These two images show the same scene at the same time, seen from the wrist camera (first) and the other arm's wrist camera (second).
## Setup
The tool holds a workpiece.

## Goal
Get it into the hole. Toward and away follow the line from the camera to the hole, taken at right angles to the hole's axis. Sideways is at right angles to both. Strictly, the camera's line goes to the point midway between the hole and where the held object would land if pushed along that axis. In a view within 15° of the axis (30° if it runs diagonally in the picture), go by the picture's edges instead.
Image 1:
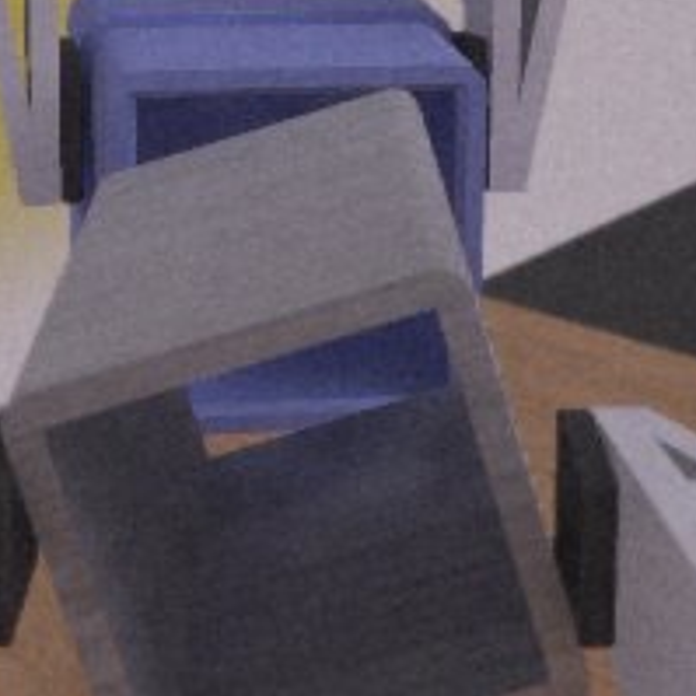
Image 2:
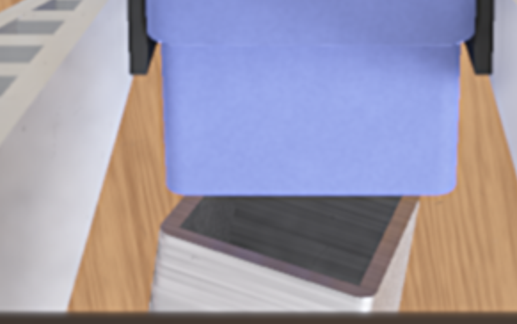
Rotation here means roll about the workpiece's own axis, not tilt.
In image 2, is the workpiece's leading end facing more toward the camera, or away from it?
Toward
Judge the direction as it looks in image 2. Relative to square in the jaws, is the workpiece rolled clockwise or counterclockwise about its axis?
Clockwise
